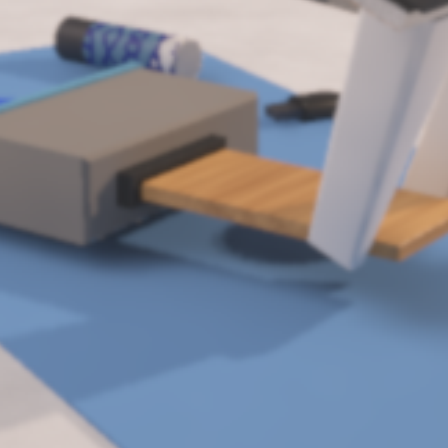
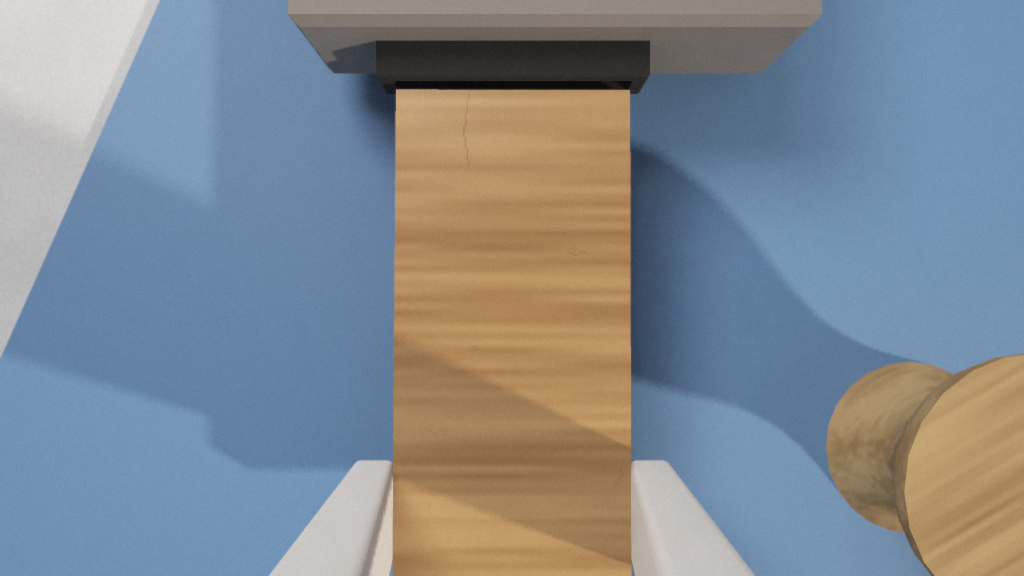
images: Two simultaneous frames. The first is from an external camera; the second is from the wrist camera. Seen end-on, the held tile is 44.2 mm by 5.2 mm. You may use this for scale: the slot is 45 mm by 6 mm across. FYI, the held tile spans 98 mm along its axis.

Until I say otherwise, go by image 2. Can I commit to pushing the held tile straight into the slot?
Yes. It's lined up and straight, so slide it straight in.
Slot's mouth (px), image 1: (181, 172)
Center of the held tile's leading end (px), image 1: (184, 173)
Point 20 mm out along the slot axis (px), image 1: (229, 183)
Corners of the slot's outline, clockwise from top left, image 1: (137, 181), (222, 147), (222, 163), (137, 199)
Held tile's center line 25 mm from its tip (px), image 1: (245, 187)
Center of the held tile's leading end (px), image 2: (512, 92)
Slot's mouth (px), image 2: (512, 85)
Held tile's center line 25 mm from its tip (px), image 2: (512, 222)
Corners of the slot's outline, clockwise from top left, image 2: (393, 81), (632, 81), (627, 90), (398, 90)
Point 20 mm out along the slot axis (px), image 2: (512, 189)
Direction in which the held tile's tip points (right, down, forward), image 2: [0.00, -1.00, 0.03]
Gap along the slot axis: 1.3 mm
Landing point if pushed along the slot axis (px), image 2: (512, 86)
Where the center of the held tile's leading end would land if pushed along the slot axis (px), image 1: (181, 172)
